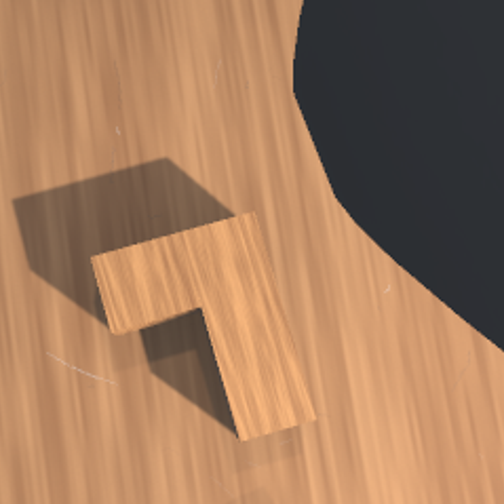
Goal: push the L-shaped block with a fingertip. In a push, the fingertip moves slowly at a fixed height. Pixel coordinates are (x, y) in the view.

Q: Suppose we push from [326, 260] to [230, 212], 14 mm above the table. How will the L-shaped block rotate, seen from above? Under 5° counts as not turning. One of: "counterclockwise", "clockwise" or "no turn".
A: counterclockwise
